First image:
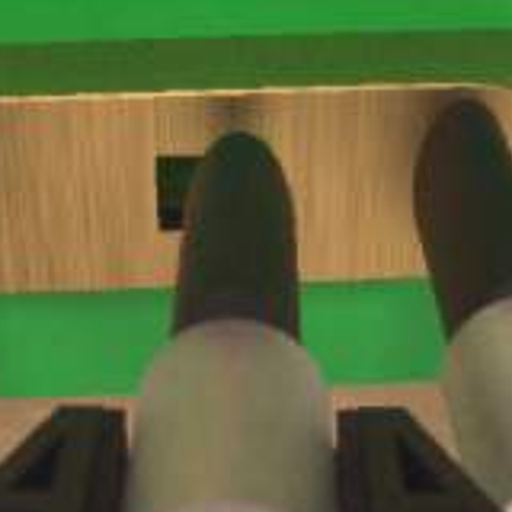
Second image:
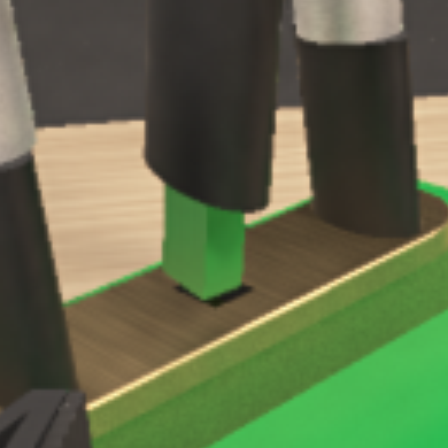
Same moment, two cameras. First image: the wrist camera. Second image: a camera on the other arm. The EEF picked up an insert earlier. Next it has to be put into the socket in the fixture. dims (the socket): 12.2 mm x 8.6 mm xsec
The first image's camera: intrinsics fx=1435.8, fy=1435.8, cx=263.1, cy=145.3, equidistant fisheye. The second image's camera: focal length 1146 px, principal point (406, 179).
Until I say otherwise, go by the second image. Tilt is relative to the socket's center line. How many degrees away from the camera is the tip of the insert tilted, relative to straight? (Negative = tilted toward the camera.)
7°
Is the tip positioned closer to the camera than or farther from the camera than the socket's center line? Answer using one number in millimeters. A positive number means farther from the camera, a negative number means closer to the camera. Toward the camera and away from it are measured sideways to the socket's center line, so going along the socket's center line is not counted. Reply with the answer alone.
-9.5
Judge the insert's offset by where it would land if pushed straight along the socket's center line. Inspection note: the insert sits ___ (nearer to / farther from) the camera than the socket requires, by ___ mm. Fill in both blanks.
Nearer to, 9.5 mm
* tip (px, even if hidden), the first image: (241, 176)
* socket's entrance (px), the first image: (188, 193)
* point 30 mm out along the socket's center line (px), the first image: (195, 340)
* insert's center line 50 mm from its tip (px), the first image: (234, 385)
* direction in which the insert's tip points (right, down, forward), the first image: [0.00, -0.38, 0.93]
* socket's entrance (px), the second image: (213, 288)
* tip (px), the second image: (201, 279)
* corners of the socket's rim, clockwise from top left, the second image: (172, 288), (212, 270), (256, 289), (215, 308)
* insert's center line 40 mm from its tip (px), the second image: (210, 45)
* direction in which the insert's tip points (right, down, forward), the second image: [-0.11, 0.89, 0.44]
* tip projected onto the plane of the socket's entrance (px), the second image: (207, 315)
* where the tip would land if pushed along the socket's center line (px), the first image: (239, 147)
